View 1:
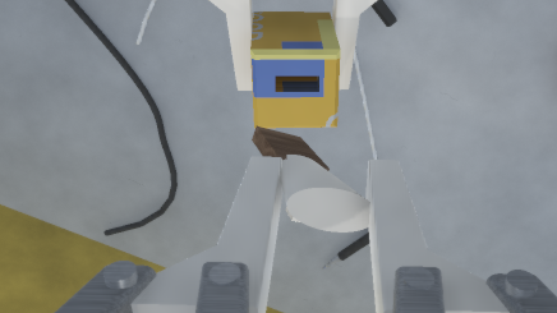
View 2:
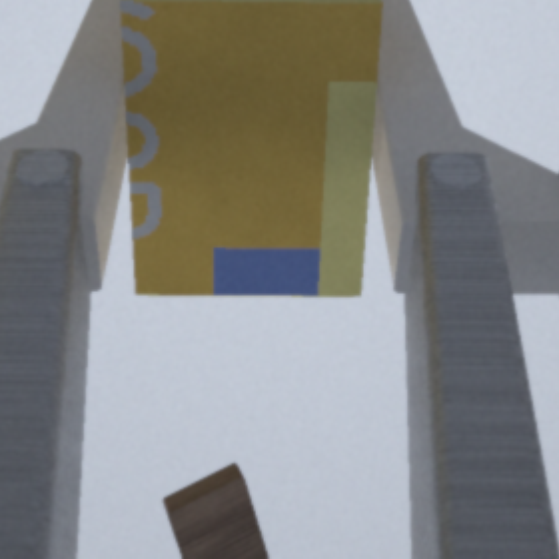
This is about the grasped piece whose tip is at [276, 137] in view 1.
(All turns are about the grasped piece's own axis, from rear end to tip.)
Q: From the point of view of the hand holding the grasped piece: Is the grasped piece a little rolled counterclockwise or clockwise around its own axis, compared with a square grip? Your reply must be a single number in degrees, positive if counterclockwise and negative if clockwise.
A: -19
